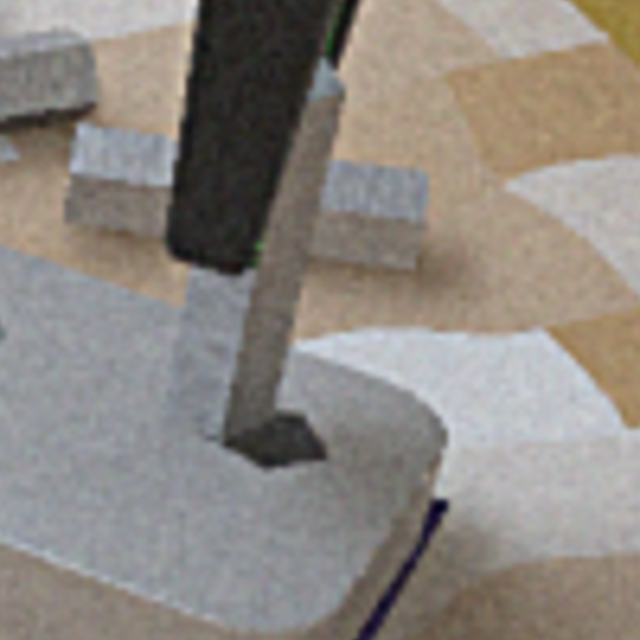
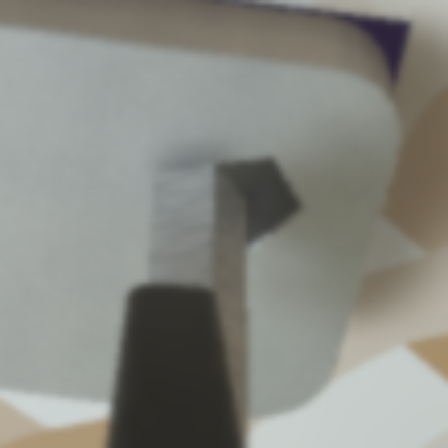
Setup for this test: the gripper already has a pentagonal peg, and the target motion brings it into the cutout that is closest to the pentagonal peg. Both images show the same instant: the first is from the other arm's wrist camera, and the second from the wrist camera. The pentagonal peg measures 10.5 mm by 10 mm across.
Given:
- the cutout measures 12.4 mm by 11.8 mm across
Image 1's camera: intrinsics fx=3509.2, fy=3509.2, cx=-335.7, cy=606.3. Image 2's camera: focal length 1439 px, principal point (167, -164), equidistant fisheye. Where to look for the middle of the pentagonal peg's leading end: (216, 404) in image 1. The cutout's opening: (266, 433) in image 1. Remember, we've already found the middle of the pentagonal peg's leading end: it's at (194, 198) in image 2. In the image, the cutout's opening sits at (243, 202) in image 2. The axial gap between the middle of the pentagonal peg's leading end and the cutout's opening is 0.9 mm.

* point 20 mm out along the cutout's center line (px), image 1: (314, 249)
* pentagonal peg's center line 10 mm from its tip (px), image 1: (234, 321)
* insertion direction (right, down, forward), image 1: [-0.13, 0.82, 0.56]
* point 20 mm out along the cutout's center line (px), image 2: (250, 326)
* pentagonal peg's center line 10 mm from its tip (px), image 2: (192, 267)
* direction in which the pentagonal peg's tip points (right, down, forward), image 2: [0.03, -0.52, 0.85]
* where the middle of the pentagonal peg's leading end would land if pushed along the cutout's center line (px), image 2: (194, 193)
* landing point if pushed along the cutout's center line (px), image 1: (214, 412)
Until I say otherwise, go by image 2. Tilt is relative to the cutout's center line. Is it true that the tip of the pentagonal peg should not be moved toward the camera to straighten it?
Yes
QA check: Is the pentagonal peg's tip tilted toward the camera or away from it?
The tip is tilted 8.5° toward the camera.
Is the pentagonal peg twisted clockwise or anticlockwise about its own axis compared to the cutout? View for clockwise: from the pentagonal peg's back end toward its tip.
anticlockwise
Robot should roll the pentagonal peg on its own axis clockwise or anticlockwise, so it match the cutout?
clockwise
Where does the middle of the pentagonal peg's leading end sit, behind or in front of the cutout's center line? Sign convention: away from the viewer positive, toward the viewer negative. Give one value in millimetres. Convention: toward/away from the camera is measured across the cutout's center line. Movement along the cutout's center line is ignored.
-1.5
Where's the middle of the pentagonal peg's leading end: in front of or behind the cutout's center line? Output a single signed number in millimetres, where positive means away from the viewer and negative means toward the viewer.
-1.5
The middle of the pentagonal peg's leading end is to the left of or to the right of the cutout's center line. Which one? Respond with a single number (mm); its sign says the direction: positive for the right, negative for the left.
-5.2
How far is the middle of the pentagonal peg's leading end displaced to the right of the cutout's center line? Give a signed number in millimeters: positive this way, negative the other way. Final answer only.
-5.2
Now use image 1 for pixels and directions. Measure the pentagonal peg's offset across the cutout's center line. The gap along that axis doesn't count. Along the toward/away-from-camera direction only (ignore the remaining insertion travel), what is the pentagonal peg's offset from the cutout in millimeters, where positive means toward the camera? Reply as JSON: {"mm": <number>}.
{"mm": -1.6}
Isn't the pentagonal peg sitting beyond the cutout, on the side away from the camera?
Yes
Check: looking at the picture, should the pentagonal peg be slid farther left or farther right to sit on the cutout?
Farther right
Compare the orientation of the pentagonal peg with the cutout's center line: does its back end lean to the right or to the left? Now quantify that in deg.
1.9° left
